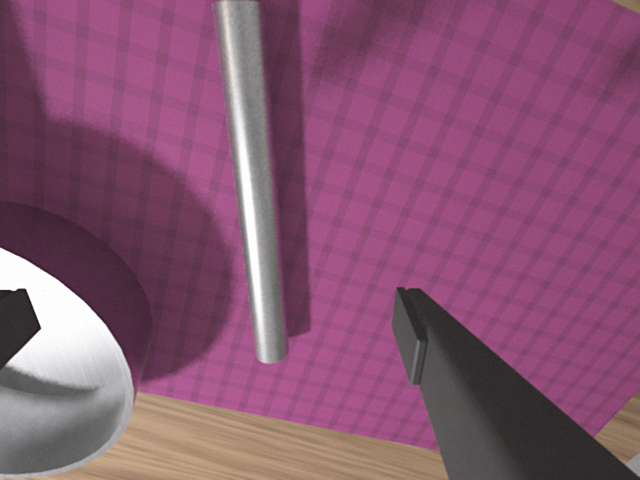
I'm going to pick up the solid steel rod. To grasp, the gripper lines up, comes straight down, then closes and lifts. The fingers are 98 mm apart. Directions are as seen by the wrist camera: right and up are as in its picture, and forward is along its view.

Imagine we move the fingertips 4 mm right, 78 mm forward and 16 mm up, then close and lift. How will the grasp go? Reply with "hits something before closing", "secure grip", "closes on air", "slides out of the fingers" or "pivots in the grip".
secure grip

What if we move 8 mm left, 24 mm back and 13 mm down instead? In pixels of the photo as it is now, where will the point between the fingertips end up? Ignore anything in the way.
(145, 391)

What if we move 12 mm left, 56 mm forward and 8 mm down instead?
(226, 302)

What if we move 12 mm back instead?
(204, 316)
